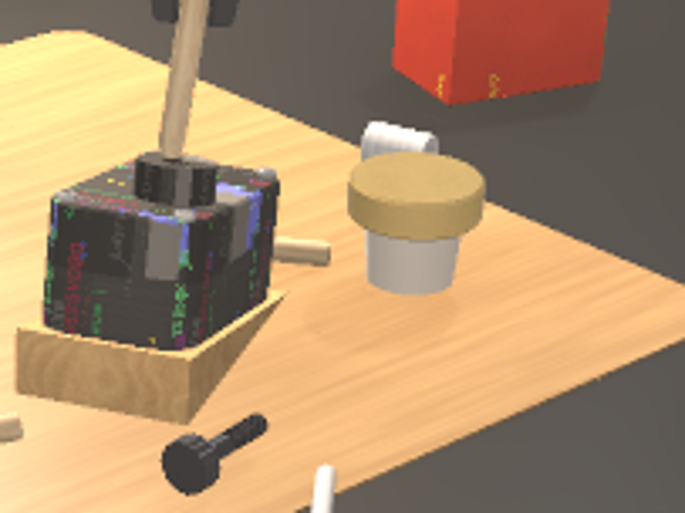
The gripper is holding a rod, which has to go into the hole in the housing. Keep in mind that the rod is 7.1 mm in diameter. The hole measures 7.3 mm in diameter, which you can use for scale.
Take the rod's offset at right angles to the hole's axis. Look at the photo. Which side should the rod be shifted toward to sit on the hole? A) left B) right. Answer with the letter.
B

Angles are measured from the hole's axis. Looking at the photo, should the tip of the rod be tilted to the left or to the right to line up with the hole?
To the right.

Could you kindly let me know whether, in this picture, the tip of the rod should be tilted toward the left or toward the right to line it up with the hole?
The tip should be tilted toward the right.
